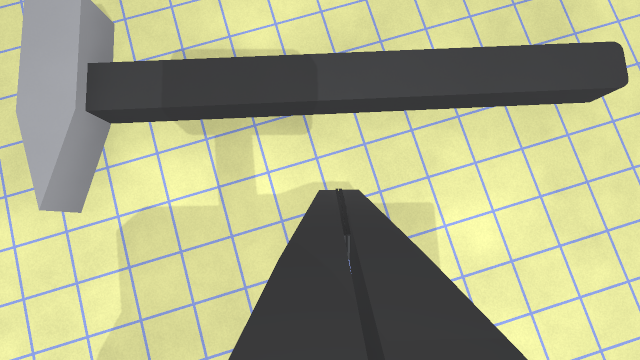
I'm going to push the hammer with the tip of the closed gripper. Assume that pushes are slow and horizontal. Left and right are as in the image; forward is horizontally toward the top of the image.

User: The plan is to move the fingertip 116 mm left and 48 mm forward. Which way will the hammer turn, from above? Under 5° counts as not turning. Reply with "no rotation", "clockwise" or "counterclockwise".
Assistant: no rotation

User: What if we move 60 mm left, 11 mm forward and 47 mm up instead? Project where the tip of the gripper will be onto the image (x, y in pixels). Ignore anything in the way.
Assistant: (160, 152)

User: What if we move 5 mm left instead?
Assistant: (326, 198)
